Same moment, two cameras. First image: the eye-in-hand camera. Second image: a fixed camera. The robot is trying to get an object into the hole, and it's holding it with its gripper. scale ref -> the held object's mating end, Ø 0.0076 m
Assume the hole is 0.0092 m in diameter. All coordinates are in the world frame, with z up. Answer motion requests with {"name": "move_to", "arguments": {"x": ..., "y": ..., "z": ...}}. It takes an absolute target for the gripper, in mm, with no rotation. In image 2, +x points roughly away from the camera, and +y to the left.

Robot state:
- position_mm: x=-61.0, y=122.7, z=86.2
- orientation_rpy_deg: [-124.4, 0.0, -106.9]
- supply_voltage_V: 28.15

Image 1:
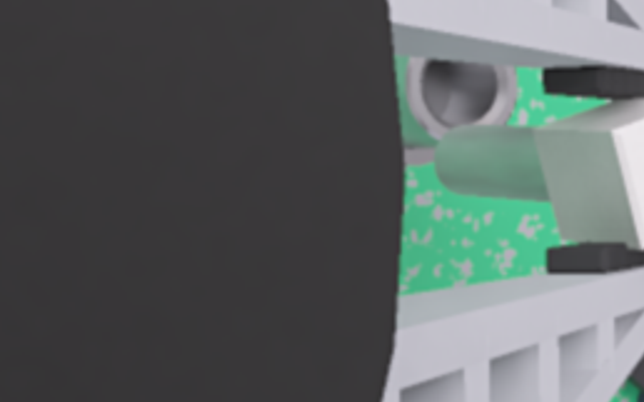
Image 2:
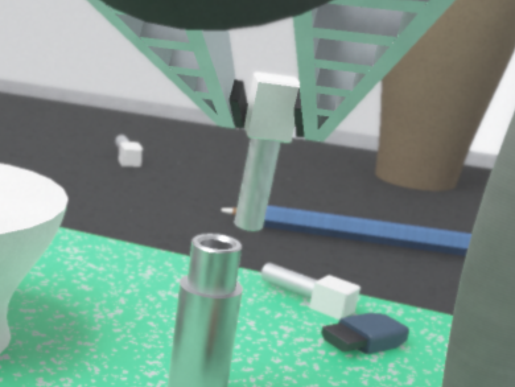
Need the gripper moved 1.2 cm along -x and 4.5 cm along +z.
{"name": "move_to", "arguments": {"x": -73.0, "y": 122.7, "z": 131.2}}
